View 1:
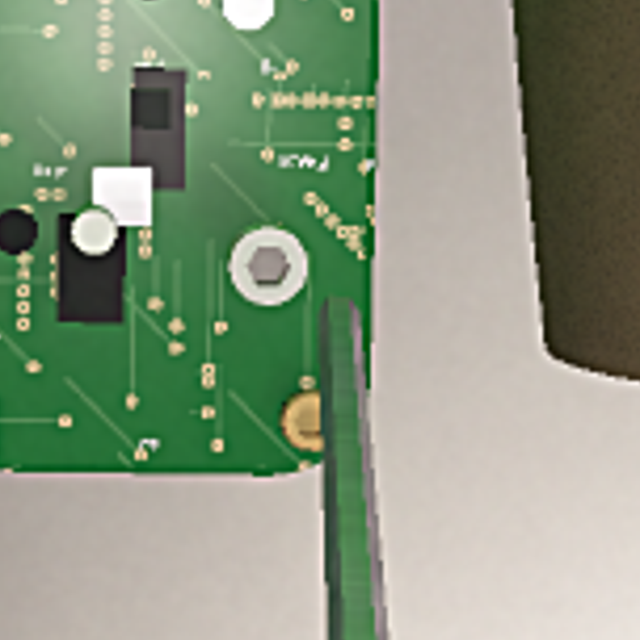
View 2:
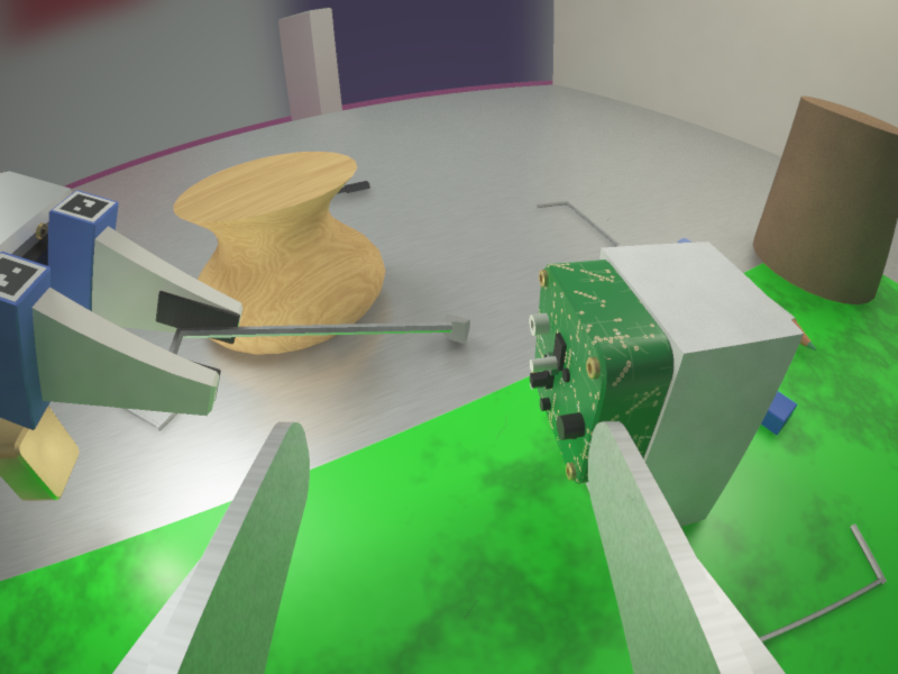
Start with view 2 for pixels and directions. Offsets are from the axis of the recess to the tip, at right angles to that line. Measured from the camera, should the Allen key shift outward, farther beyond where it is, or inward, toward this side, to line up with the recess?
Inward
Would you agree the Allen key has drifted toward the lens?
No
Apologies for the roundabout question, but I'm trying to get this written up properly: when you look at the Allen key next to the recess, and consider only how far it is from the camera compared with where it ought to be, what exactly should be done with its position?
Move it closer to the camera
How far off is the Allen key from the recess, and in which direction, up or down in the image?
2 mm up
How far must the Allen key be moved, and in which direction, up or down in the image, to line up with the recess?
2 mm down
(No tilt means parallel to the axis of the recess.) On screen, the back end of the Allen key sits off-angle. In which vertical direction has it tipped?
Up
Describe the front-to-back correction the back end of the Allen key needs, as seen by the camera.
Leaning away from the camera
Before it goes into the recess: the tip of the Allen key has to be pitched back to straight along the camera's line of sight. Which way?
Toward the lens
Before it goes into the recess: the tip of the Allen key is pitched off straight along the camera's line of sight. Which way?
Away from the lens
